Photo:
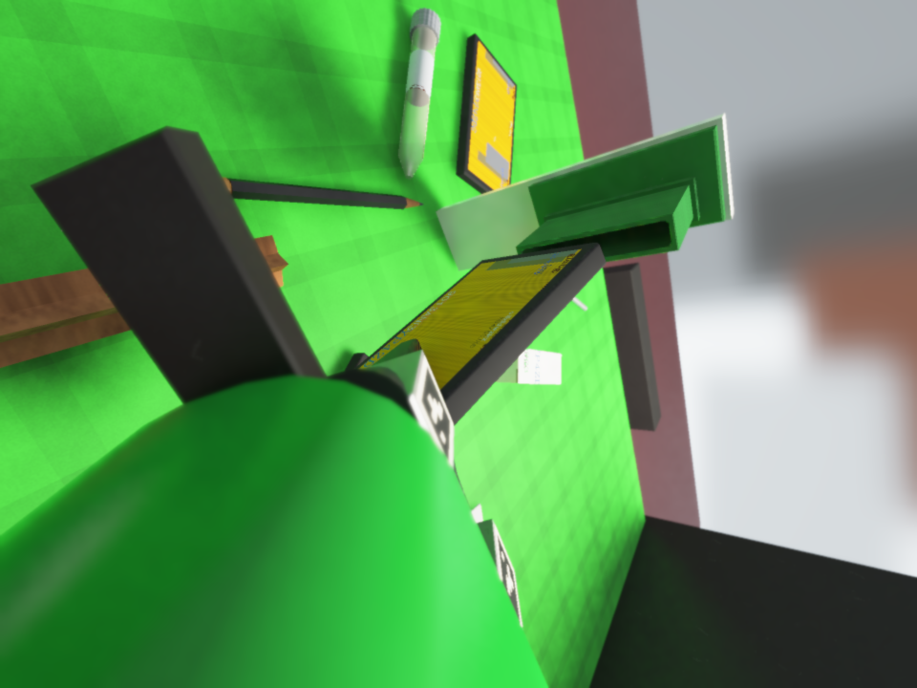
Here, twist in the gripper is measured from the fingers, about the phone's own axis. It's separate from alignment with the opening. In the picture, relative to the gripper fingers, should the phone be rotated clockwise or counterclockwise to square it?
It should be rotated clockwise.
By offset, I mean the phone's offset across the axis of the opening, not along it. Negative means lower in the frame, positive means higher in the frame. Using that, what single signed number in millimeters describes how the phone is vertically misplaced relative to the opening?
+3.0 mm
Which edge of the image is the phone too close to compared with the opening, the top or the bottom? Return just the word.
top
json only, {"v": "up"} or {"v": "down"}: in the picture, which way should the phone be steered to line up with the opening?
{"v": "down"}
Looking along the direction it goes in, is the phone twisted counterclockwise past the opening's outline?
Yes.
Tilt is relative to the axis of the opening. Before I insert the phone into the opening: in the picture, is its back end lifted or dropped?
Dropped
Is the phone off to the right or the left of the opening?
It's off to the left.
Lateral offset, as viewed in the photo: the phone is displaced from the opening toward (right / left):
Left
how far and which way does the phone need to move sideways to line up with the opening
13.4 mm right
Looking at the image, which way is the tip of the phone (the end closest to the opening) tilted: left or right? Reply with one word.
right
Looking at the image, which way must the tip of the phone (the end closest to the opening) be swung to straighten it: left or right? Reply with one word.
left
